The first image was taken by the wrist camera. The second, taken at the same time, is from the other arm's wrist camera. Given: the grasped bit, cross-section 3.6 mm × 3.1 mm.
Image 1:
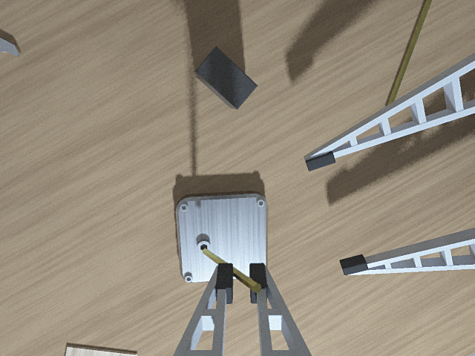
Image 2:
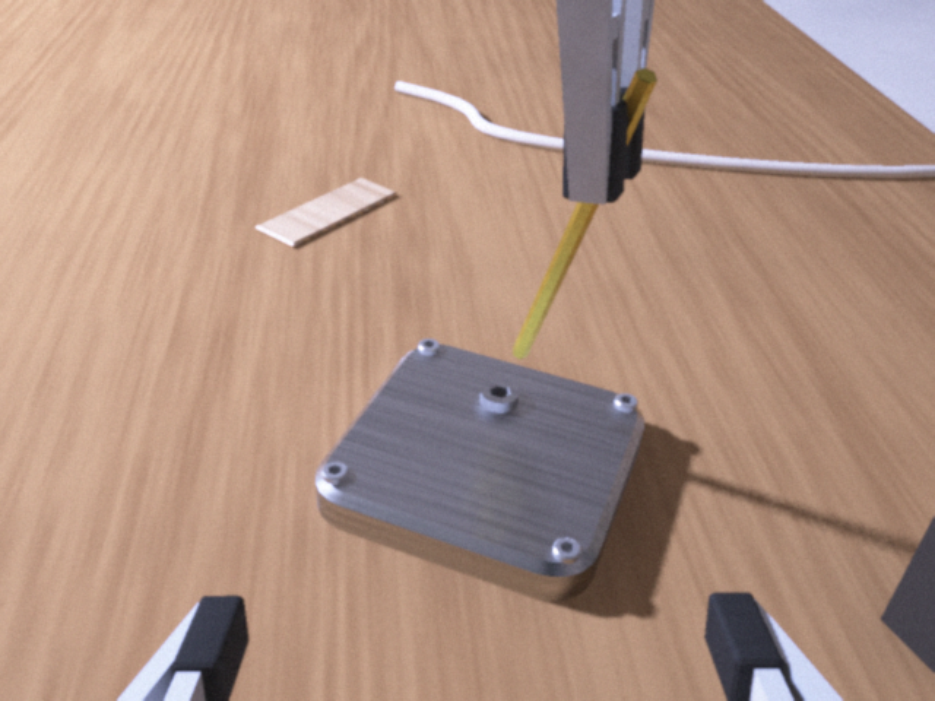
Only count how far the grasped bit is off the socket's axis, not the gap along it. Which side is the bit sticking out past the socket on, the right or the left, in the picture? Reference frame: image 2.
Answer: right
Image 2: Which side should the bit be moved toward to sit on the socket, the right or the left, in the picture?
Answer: left
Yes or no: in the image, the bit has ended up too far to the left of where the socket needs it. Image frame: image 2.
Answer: No
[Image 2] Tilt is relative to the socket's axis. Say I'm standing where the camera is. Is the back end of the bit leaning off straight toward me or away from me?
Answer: Toward
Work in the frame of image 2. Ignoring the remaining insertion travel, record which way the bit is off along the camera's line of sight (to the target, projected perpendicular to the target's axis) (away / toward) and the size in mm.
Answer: Toward, 2 mm
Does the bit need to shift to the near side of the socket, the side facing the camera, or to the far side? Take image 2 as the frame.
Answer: far
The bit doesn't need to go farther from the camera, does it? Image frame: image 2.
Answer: Yes, it does.
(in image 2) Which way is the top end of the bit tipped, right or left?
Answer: It's tipped right.
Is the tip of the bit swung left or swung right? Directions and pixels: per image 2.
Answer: It's swung left.
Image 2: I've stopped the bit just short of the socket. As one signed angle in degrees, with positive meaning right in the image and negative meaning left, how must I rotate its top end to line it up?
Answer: -11°
